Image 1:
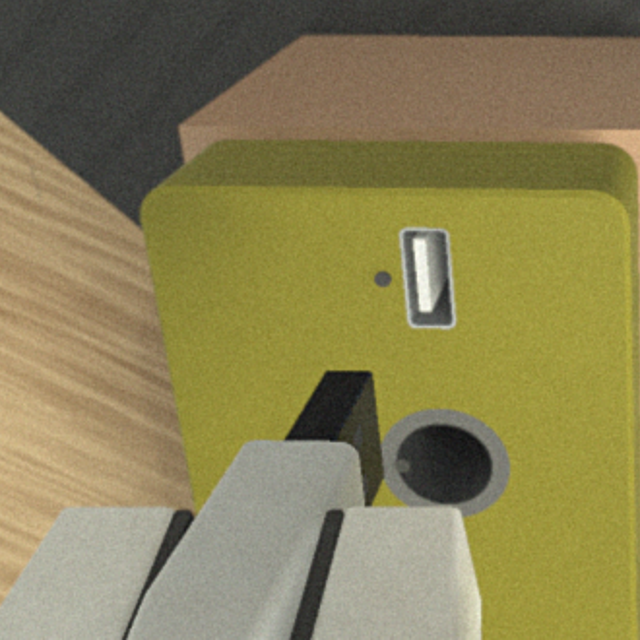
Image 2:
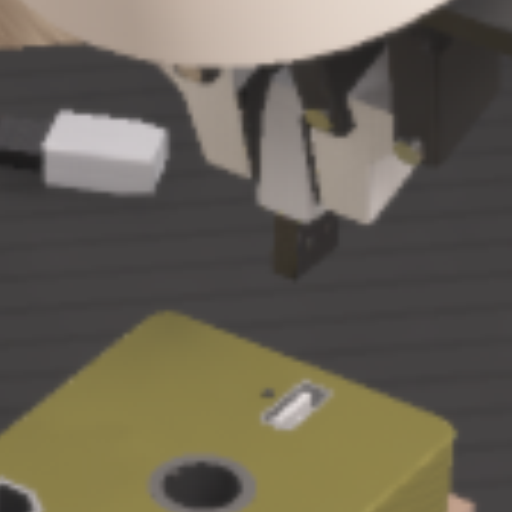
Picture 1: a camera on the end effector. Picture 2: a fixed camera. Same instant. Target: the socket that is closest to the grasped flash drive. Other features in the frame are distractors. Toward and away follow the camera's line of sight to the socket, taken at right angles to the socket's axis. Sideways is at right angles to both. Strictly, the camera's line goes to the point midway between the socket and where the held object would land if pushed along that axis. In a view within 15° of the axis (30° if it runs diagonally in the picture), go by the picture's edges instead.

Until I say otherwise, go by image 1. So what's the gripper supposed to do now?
It's lined up and straight, so guide it straight in.
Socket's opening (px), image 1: (428, 278)
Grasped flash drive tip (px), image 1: (355, 424)
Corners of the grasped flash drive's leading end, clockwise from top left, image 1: (325, 368), (373, 369), (385, 477), (339, 476)
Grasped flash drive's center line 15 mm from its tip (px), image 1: (297, 537)
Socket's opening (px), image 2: (296, 406)
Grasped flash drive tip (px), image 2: (304, 260)
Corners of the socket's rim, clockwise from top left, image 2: (260, 419), (304, 382), (331, 393), (287, 430)
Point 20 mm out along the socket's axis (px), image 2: (301, 302)
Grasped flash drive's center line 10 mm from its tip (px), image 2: (307, 206)
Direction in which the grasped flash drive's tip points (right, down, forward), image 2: [0.06, 0.80, 0.60]
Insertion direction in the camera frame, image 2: [0.06, 0.80, 0.60]
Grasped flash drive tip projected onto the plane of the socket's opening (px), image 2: (296, 407)
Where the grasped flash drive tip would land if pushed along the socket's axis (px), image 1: (430, 280)
